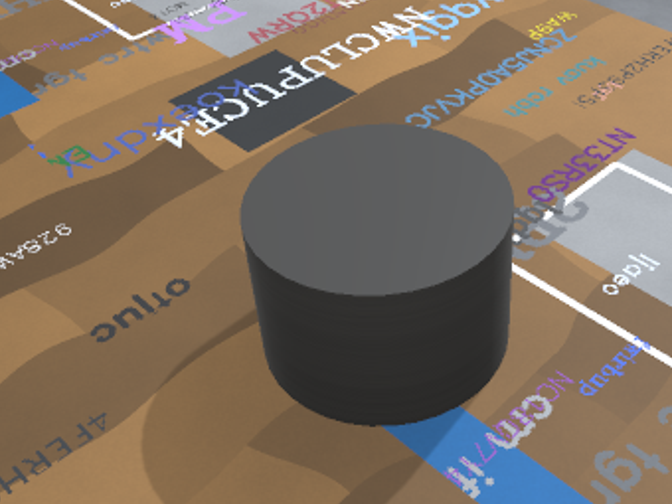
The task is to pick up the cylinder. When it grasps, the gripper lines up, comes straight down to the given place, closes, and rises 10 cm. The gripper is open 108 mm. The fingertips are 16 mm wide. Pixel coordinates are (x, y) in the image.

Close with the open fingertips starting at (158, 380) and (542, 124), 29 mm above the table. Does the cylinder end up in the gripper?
Yes.
